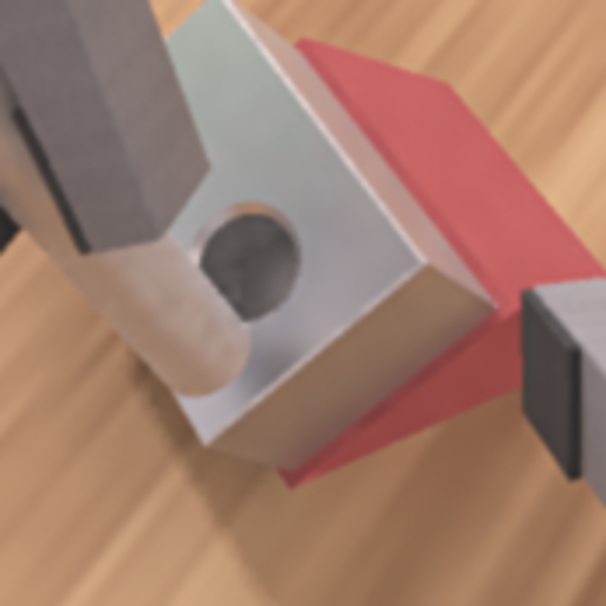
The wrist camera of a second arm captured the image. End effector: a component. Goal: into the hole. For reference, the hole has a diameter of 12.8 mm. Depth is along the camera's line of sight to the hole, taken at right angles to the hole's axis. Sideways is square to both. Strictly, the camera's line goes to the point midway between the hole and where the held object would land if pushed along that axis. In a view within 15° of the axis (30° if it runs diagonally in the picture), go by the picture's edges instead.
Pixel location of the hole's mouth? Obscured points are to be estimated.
(241, 265)
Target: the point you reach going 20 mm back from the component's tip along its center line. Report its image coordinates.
(111, 246)
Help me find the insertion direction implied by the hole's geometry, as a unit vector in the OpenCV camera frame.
[0.56, 0.24, 0.79]
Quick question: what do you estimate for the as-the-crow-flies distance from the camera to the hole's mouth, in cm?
16.8 cm
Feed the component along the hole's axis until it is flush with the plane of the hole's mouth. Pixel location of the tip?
(244, 370)
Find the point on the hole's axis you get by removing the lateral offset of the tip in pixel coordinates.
(204, 246)
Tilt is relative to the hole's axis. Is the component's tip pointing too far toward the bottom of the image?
Yes
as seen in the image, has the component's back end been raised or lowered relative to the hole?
it's been raised.
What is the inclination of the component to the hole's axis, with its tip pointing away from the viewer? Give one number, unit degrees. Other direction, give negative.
-10
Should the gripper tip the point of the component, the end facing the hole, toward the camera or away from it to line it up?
Away from it
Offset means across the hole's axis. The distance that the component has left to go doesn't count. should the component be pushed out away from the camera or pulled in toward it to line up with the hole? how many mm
pushed out away from the camera, 6 mm
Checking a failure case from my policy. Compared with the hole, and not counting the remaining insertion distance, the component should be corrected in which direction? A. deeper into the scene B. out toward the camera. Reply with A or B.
A
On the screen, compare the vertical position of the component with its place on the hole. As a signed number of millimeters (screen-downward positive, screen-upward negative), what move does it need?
-11 mm
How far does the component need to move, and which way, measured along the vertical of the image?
11 mm toward the top
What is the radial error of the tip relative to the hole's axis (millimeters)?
12 mm
